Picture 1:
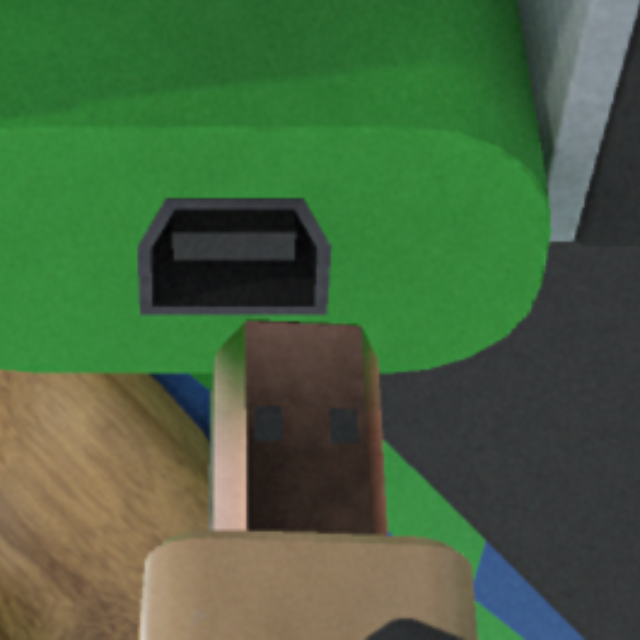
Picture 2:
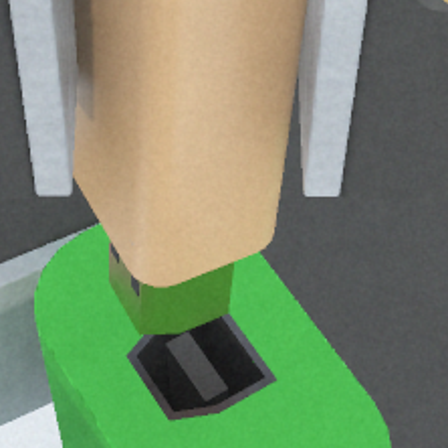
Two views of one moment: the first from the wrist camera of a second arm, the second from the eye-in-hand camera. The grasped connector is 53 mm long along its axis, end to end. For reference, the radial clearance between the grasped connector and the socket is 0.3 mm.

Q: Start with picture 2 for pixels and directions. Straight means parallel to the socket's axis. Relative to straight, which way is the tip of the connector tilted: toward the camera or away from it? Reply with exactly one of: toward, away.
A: toward

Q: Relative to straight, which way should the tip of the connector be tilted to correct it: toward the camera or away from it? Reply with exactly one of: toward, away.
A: away

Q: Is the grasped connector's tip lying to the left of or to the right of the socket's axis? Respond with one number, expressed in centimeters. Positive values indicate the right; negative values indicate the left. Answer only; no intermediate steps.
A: -0.21

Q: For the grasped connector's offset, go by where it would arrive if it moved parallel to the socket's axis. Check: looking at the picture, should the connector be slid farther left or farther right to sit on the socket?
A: Farther right

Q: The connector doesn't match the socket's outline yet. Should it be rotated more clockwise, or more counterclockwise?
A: It should be rotated more counterclockwise.

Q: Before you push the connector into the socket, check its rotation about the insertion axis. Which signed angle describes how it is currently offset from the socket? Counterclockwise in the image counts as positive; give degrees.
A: -4°

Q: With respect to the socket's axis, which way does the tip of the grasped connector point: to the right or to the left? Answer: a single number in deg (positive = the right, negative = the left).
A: -5

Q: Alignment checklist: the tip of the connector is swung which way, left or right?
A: left

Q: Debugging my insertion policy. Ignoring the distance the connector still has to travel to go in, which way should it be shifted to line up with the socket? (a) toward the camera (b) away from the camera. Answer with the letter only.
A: a

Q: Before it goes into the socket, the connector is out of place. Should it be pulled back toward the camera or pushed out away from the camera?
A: Pulled back
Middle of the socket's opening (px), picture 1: (234, 258)
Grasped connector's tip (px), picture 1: (295, 358)
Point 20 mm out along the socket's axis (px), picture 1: (237, 600)
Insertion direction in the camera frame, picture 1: [0.00, -0.70, 0.71]
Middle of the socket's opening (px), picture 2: (196, 361)
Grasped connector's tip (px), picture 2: (164, 293)
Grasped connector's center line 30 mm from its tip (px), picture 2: (182, 34)
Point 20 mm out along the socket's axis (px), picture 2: (186, 223)
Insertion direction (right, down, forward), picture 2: [0.06, 0.63, 0.77]
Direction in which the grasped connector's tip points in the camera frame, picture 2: [-0.03, 0.67, 0.74]
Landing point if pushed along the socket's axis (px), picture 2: (168, 339)
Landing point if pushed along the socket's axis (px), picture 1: (291, 247)

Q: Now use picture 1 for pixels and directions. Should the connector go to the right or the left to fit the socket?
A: It should go to the left.
